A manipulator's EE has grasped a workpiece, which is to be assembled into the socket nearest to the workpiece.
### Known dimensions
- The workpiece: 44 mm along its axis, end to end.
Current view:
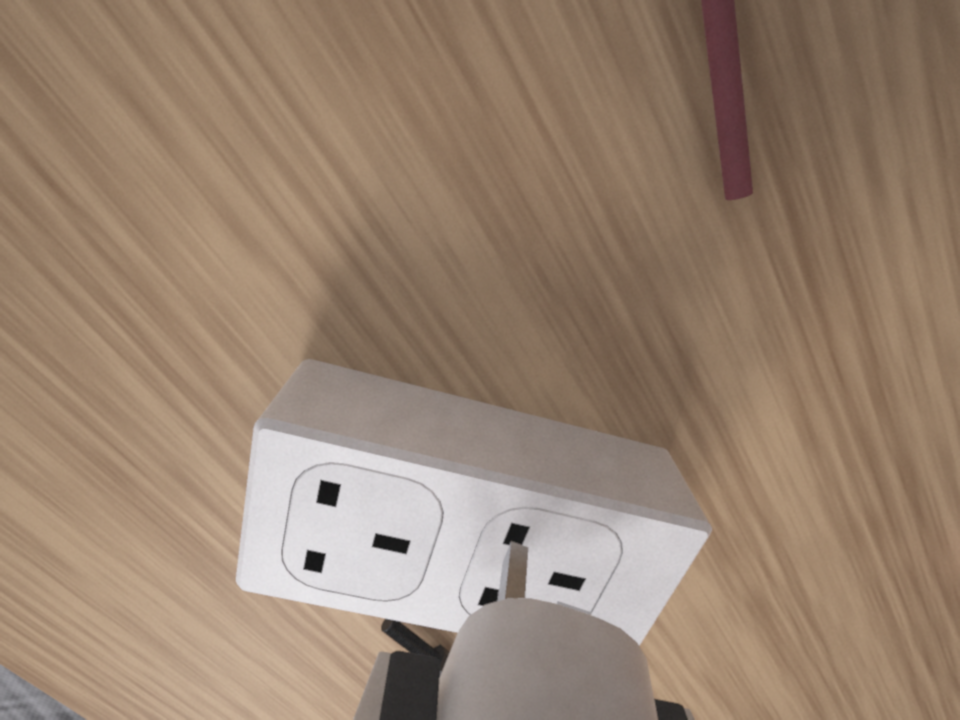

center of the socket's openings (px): (538, 575)
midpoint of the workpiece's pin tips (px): (540, 600)
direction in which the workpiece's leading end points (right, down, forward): [0.14, -0.38, 0.91]
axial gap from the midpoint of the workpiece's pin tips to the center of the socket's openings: 10 mm
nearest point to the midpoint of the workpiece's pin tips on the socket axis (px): (543, 610)
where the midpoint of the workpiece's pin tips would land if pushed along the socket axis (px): (535, 565)
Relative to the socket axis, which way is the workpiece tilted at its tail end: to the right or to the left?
left
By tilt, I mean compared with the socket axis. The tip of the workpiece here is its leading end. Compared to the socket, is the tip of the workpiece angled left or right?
Right.
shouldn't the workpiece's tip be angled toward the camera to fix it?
yes
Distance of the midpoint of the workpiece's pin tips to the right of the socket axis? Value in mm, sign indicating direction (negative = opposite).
0
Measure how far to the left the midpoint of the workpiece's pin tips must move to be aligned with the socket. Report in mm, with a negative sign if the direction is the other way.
0
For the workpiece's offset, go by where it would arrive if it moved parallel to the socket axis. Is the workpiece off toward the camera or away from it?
toward
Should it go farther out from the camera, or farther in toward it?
Farther out from the camera, 4 mm.
